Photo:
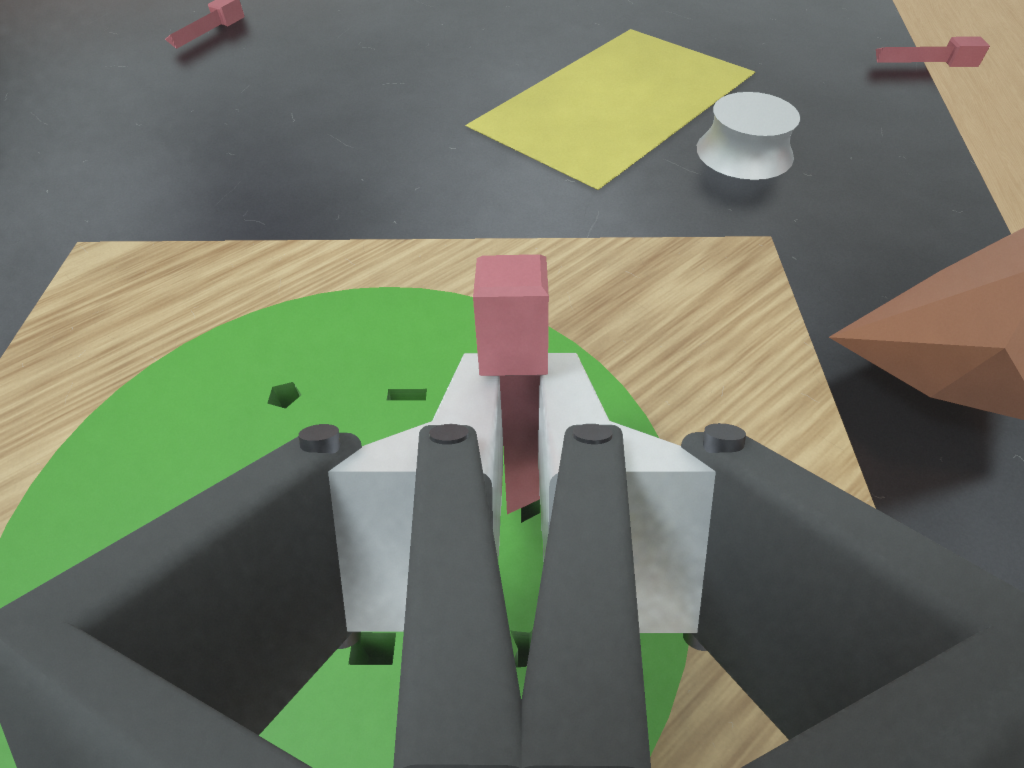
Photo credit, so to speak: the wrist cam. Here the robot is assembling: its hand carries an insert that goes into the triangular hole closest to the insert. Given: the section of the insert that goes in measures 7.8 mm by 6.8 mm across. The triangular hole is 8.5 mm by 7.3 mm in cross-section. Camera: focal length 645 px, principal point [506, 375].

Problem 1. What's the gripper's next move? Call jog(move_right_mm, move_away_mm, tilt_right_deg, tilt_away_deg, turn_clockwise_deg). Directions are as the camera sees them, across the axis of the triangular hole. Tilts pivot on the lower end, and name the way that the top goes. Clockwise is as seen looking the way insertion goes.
jog(2.8, 3.1, 1, -10, 0)

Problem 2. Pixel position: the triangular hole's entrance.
[532, 504]

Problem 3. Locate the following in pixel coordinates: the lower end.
[518, 499]

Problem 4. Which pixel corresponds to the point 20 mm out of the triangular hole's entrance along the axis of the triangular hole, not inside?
[533, 453]

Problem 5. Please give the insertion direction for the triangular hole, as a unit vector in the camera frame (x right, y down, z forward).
[0.02, 0.63, 0.78]

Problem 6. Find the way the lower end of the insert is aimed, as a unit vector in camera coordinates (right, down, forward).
[0.03, 0.76, 0.65]

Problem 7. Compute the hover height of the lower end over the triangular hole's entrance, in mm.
8

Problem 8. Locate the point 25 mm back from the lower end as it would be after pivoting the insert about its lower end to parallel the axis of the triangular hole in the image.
[518, 427]

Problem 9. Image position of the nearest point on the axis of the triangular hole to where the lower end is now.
[533, 485]

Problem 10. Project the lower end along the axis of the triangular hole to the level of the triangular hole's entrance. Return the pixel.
[518, 517]
